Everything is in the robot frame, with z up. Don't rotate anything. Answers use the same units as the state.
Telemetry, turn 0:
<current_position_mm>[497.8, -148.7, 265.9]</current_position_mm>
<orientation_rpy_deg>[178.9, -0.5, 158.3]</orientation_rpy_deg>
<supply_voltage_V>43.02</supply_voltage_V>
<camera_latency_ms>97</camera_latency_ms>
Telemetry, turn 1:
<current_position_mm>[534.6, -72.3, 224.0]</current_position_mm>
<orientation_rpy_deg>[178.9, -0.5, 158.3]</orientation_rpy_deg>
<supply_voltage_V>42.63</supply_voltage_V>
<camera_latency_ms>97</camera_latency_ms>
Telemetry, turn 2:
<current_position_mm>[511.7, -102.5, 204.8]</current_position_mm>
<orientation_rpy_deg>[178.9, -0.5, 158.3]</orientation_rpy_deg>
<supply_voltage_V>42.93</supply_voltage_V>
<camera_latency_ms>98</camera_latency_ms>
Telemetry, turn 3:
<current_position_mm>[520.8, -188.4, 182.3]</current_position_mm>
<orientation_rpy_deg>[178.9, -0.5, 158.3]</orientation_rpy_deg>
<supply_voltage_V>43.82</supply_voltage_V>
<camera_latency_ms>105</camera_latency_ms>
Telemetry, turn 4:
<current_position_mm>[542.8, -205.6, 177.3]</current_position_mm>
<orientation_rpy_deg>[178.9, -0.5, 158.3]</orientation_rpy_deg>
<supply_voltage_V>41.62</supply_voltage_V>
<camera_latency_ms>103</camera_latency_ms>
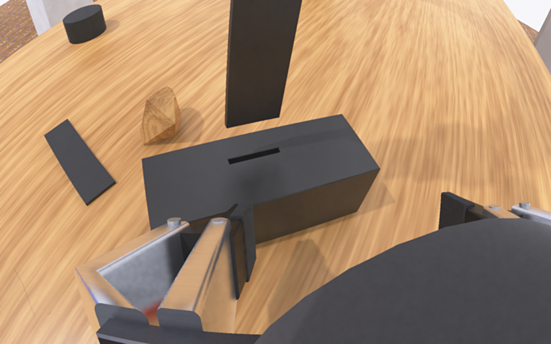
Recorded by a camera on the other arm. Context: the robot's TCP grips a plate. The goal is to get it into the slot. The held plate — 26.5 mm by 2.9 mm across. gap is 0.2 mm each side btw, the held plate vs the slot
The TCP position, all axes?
[542.8, -205.6, 177.3]

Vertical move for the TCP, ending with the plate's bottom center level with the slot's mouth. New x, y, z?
[542.8, -205.6, 157.8]

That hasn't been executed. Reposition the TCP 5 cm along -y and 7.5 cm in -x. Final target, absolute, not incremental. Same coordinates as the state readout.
[467.8, -255.6, 177.3]

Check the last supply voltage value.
41.62 V
